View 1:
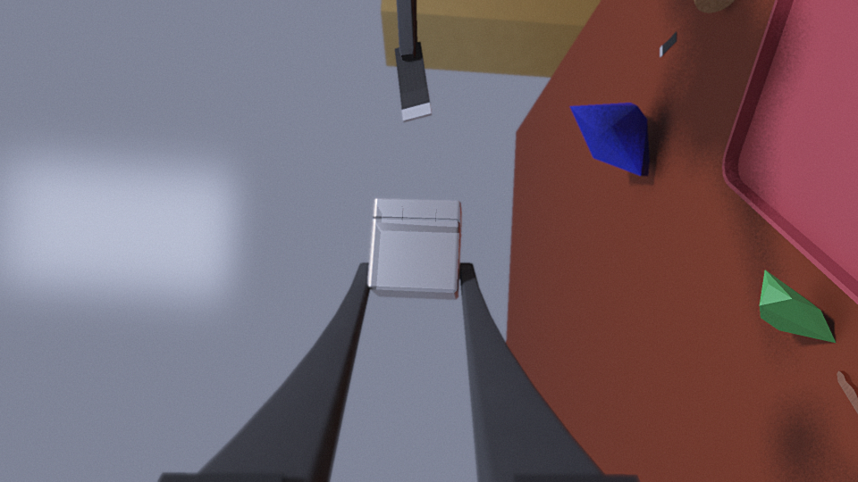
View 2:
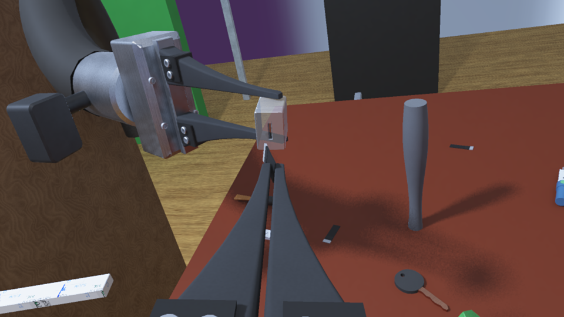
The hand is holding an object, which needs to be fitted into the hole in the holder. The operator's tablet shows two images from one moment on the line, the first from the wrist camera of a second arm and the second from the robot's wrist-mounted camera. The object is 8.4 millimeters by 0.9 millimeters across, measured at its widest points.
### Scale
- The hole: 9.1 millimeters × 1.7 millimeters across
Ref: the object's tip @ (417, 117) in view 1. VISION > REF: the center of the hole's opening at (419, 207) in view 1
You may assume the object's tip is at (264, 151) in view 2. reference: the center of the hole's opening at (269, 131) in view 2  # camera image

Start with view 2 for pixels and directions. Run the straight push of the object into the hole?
No. Tilt the object's tail end 11.8° to the left and 14.9° away from the viewer, pivoting on its leading end. Roll it 9.2° anticlockwise, as seen from its tail end. Move the object 2.2 mm away from the viewer. Then guide it straight in.
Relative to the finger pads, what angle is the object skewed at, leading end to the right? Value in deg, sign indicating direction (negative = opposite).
-11.2
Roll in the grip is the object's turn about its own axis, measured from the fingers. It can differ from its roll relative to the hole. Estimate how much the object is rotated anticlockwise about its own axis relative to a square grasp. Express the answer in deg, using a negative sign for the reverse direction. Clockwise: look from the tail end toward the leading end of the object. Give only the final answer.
-5.1
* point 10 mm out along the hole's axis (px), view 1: (421, 172)
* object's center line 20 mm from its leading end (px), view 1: (410, 67)
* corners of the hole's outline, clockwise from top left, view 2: (267, 123), (270, 123), (271, 139), (268, 139)
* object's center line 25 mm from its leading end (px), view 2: (272, 169)
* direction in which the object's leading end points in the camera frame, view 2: [-0.18, -0.31, 0.93]
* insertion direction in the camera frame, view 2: [0.08, -0.50, 0.86]
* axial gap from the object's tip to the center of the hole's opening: 26.4 mm
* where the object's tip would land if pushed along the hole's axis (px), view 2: (270, 127)
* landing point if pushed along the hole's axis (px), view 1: (411, 207)
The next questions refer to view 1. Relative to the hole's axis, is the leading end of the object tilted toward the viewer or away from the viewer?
toward
